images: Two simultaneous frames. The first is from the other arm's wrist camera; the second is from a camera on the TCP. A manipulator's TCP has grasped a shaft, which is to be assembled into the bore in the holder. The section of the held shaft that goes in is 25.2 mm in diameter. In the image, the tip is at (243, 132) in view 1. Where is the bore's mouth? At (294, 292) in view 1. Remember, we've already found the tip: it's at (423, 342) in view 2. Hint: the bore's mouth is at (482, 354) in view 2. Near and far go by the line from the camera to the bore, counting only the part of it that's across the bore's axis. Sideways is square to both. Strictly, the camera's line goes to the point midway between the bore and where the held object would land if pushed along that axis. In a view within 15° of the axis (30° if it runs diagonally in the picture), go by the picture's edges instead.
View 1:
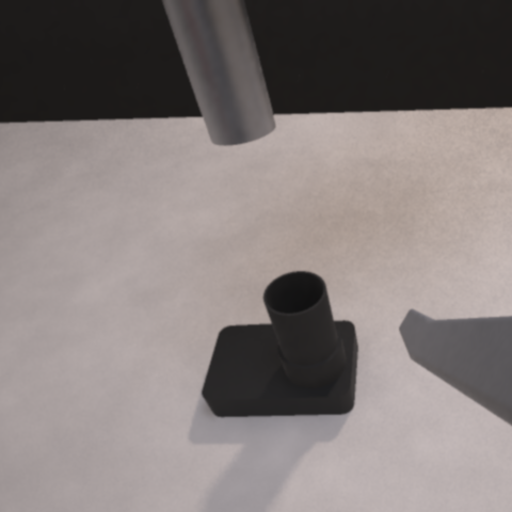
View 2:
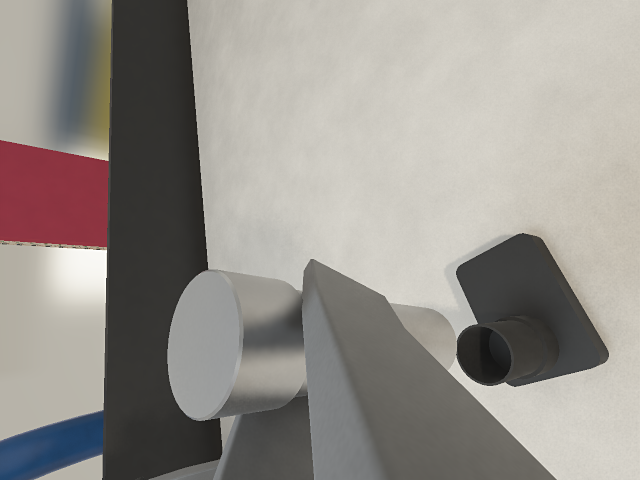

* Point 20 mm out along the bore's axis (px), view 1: (284, 257)
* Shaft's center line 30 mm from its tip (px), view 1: (215, 39)
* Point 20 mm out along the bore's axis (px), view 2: (461, 359)
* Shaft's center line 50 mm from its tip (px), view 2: (331, 341)
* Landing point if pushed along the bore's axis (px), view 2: (506, 329)
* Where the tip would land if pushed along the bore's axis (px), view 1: (284, 269)
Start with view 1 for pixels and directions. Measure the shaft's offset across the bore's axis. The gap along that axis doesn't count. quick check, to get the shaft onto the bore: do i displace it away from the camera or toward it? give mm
toward the camera, 18 mm
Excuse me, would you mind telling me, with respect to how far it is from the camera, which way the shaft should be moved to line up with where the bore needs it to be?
Nearer the camera
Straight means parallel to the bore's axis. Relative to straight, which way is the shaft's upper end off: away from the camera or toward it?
Its upper end is off away from the camera.
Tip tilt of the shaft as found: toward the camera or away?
As found, the tip is tilted 9° toward the camera.
